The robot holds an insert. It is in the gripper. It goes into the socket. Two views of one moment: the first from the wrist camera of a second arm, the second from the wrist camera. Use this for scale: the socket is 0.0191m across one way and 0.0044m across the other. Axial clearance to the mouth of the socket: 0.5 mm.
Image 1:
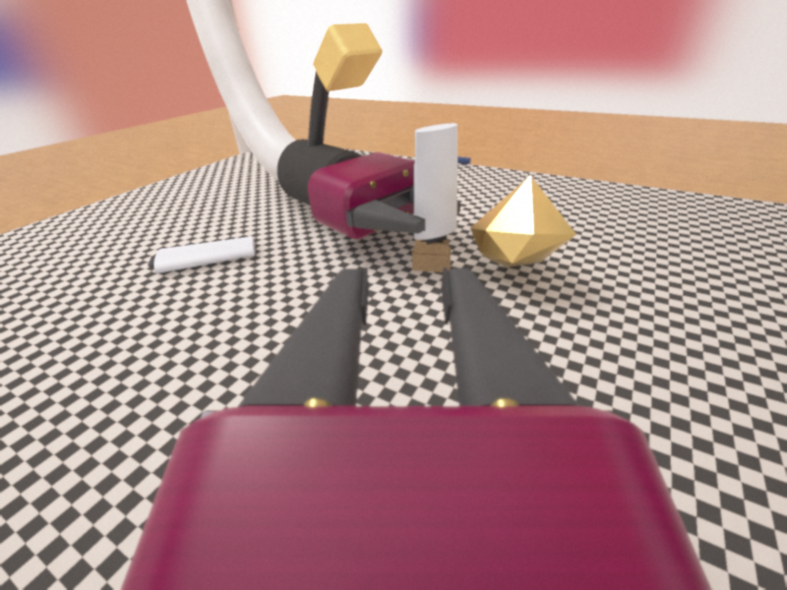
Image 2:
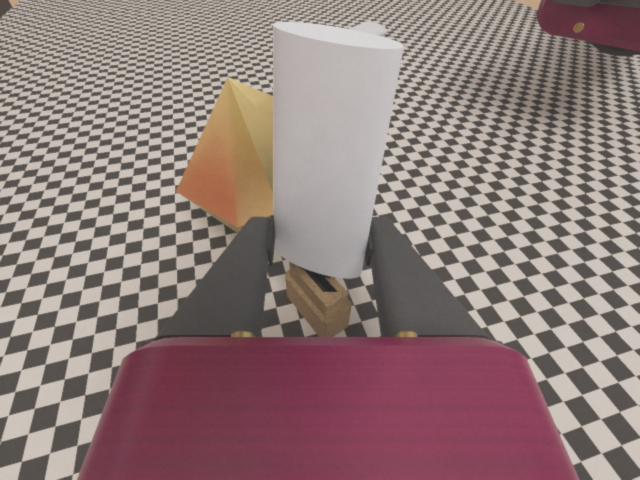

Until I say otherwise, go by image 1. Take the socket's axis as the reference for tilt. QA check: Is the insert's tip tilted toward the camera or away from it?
The tip is tilted 2° away from the camera.
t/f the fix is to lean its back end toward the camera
false
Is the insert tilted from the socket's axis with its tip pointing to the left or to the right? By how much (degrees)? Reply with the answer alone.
1° right
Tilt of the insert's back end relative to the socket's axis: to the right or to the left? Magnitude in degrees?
1° left
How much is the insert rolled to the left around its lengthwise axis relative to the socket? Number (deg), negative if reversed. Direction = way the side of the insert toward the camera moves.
-32
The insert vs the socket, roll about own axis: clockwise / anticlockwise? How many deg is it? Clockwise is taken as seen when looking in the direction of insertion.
32° anticlockwise
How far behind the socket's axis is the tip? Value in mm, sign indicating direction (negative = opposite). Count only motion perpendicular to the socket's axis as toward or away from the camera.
-1
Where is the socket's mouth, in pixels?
(432, 241)
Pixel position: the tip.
(435, 241)
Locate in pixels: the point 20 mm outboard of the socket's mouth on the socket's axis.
(432, 215)
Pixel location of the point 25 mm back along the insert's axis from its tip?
(436, 210)
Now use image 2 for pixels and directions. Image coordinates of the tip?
(315, 270)
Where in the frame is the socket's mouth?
(317, 277)
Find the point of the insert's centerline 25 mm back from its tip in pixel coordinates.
(319, 223)
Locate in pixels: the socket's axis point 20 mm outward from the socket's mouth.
(318, 241)
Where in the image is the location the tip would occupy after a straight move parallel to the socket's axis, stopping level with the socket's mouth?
(315, 270)
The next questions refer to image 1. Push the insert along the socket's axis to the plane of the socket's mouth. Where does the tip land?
(435, 241)
